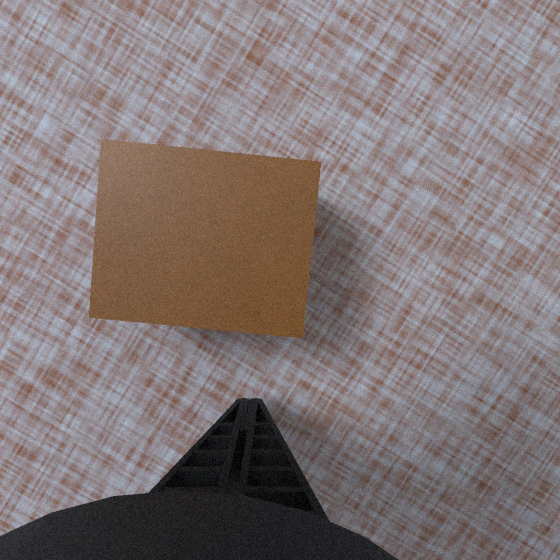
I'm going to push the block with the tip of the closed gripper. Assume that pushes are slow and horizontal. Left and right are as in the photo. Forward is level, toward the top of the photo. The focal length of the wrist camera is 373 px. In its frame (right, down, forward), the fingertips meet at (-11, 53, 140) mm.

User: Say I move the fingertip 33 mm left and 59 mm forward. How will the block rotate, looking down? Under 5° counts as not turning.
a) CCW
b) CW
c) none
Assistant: b

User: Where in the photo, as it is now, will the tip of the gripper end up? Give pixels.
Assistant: (158, 264)

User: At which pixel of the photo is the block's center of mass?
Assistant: (216, 243)
